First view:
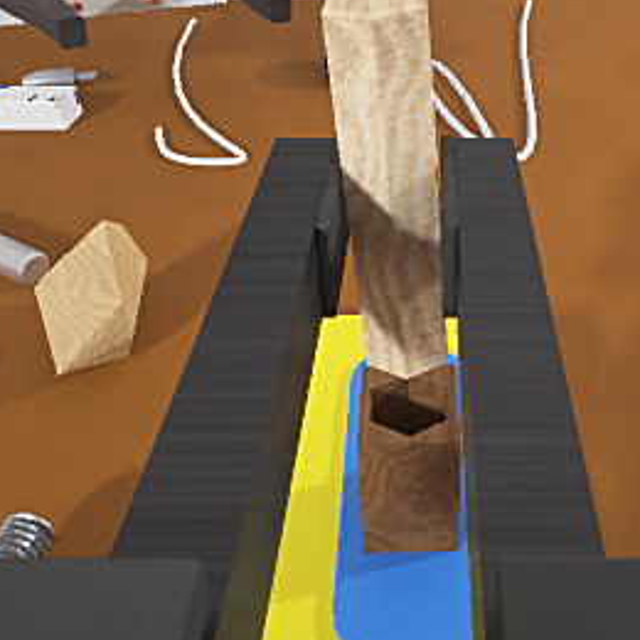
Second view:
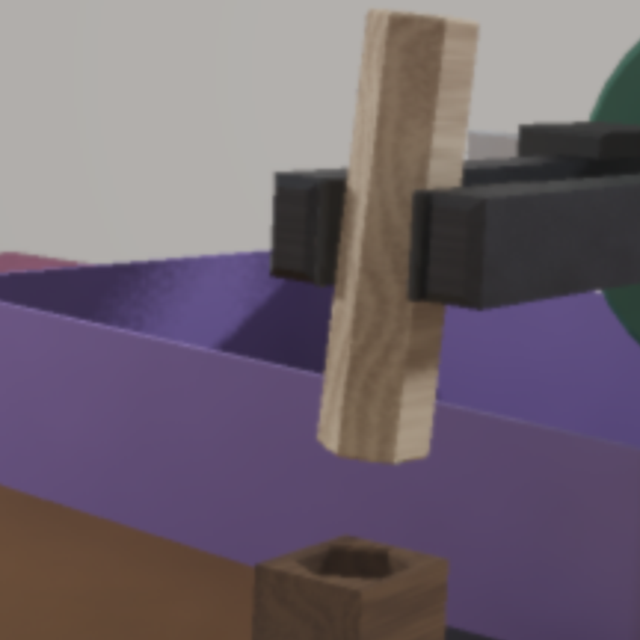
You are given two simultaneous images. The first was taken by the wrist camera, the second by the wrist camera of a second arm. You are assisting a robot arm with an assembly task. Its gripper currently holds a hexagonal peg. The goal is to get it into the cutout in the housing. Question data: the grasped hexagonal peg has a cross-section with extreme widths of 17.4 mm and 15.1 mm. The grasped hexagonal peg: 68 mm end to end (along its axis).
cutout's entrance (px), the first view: (408,401)
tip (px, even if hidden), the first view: (408,349)
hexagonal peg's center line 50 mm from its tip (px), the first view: (385,107)
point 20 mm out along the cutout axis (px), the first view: (407,322)
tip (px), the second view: (372,450)
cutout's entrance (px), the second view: (353,561)
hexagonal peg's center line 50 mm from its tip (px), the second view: (410,128)
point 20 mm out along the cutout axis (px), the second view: (360,431)
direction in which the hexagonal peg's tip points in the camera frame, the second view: [-0.12, 0.99, 0.05]
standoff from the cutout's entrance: 16.5 mm
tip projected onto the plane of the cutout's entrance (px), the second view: (366,556)
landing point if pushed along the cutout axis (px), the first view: (409,414)

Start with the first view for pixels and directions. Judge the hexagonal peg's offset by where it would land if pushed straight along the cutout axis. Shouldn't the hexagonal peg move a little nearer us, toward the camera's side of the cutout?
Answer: No

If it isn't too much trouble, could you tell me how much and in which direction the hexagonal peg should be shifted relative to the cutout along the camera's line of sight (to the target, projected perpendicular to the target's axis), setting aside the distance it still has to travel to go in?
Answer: 3.6 mm away from the camera

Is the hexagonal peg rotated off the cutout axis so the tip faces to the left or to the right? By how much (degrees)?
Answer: right, 3°

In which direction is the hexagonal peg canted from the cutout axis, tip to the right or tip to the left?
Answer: right

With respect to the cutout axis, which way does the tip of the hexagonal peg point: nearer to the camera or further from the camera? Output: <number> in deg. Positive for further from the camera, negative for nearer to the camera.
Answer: 1
